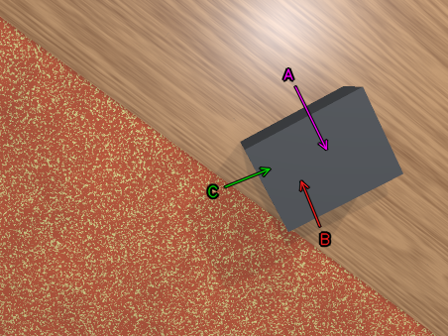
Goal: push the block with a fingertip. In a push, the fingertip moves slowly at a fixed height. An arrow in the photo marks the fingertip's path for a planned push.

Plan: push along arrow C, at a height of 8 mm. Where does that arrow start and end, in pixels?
From (225, 186) to (269, 169)

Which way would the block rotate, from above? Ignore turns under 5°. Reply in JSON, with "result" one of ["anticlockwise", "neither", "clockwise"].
{"result": "neither"}
